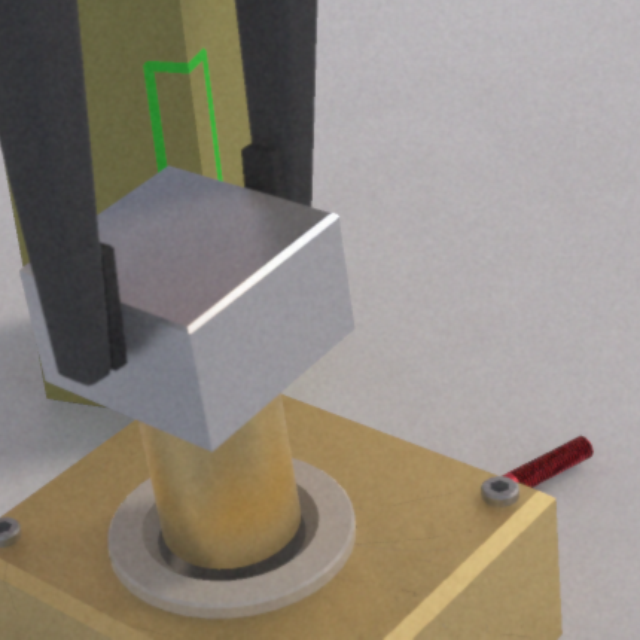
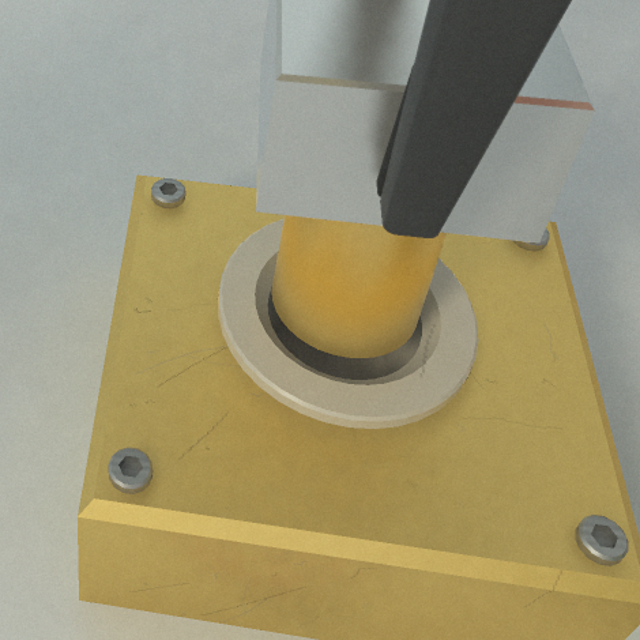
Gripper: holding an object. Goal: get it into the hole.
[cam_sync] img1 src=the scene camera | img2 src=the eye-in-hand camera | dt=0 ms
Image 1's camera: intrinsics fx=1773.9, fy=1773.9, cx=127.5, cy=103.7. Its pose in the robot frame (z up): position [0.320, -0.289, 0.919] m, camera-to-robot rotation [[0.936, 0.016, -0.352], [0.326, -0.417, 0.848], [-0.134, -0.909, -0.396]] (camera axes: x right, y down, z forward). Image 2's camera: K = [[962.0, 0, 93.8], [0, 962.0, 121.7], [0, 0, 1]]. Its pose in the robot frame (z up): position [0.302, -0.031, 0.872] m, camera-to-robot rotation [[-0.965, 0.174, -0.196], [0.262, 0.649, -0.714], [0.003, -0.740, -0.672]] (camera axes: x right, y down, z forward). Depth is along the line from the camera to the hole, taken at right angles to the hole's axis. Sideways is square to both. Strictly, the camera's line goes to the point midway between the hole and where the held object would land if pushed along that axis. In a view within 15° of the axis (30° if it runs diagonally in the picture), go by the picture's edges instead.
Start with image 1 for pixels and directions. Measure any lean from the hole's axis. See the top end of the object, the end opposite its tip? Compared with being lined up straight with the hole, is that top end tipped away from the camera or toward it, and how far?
Toward the camera, 3 degrees.
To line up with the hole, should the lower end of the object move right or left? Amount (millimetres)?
left, 0.2 mm
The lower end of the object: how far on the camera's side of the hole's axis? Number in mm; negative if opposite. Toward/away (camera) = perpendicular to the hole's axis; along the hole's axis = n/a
0.5
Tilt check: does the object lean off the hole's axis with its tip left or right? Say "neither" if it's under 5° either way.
neither
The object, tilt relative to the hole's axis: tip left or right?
right
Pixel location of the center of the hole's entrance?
(230, 522)
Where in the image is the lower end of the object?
(231, 520)
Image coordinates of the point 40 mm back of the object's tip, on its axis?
(185, 279)
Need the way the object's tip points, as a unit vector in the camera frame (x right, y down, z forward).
[0.17, 0.88, 0.44]
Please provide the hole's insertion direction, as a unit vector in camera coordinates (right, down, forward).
[0.13, 0.91, 0.40]
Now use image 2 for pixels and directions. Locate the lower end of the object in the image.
(344, 300)
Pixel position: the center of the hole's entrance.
(346, 305)
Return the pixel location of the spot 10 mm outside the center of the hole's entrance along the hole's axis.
(360, 257)
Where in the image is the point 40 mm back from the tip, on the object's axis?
(405, 56)
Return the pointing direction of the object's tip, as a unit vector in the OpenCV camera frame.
[-0.01, 0.78, 0.62]
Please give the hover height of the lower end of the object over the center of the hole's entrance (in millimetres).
0.8 mm
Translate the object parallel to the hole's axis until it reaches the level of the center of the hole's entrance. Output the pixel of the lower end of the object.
(343, 303)
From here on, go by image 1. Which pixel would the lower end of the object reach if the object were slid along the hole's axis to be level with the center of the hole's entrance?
(231, 524)
